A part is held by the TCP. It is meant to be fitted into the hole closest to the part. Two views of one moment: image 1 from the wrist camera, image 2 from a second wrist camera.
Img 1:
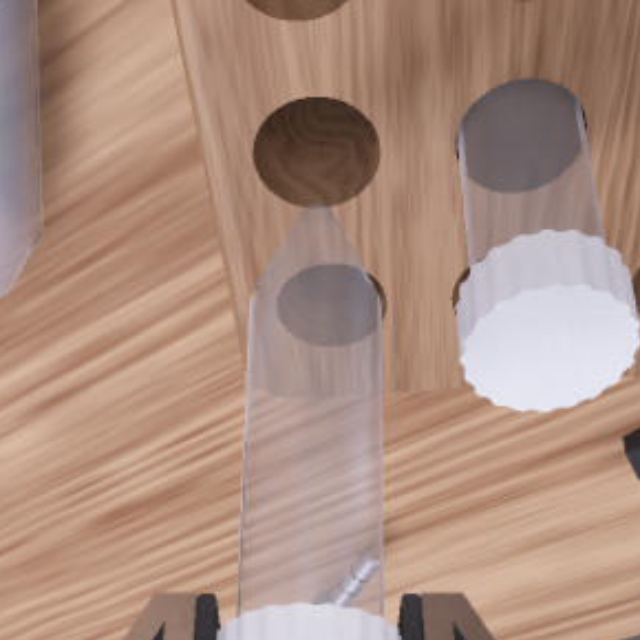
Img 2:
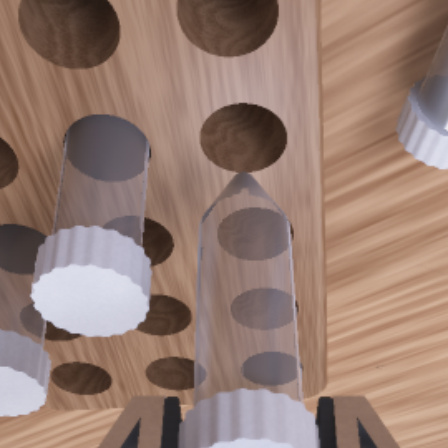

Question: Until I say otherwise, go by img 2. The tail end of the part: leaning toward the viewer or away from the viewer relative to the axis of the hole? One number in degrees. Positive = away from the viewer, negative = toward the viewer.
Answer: -8

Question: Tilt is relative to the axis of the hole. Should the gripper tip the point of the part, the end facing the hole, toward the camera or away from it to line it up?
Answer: Toward the camera
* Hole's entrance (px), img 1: (316, 155)
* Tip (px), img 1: (317, 215)
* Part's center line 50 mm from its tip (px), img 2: (247, 365)
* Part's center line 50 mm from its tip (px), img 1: (311, 534)
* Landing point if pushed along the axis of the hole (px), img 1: (316, 157)
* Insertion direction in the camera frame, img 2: [0.00, -0.88, 0.47]
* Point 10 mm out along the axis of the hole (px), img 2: (243, 174)

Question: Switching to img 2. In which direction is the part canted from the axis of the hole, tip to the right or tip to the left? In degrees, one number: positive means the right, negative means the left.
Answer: -1
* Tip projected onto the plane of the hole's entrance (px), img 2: (243, 138)
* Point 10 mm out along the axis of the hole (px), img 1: (317, 202)
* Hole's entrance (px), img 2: (243, 139)
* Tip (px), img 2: (243, 181)

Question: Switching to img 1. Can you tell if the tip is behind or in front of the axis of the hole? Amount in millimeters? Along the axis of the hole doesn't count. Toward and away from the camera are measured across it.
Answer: 0 mm
